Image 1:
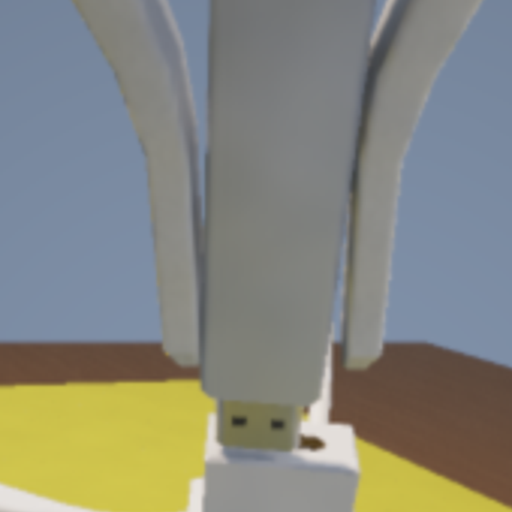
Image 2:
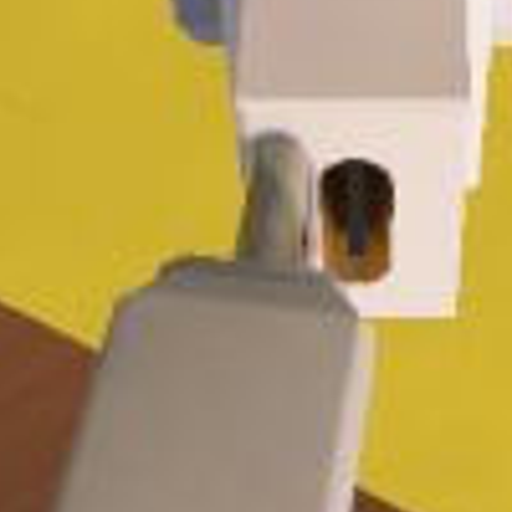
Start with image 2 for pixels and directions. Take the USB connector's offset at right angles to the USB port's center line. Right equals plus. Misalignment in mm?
-3.0 mm

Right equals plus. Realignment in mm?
3.0 mm

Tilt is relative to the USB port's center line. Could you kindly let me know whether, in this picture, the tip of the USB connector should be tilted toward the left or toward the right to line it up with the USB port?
The tip should be tilted toward the left.

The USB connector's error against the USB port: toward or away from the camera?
Toward
